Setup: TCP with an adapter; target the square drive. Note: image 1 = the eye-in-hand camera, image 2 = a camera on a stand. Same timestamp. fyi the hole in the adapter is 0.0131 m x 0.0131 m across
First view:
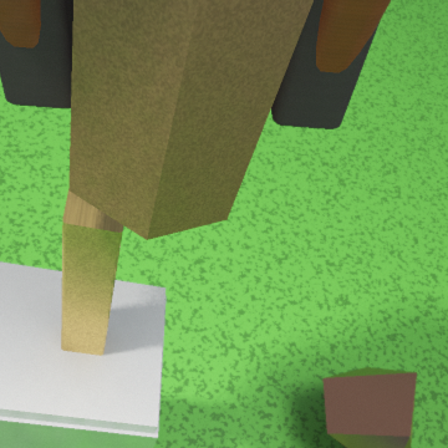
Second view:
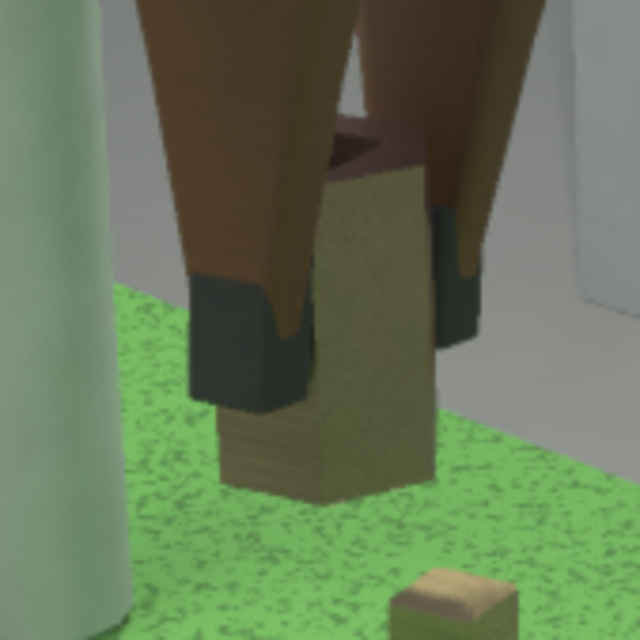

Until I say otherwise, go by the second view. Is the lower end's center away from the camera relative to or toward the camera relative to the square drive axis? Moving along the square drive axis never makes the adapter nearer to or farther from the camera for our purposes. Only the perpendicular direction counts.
toward
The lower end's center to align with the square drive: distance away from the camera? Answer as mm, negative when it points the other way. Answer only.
+2
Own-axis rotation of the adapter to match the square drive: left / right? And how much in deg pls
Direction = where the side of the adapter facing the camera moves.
0°
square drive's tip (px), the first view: [96, 206]
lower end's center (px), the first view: [152, 175]
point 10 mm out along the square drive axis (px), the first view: [99, 168]
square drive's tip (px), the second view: [452, 594]
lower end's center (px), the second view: [330, 458]
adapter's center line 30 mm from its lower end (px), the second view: [320, 233]
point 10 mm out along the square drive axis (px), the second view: [450, 523]
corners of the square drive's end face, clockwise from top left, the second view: [384, 603], [436, 566], [520, 585], [469, 623]
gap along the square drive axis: 20 mm
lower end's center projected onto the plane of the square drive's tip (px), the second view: [337, 605]
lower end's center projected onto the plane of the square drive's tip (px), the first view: [136, 253]
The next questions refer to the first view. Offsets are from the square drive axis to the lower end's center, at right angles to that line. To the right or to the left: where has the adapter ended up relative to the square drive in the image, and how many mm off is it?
To the right, 10 mm
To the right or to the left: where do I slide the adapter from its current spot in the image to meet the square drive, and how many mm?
To the left, 10 mm
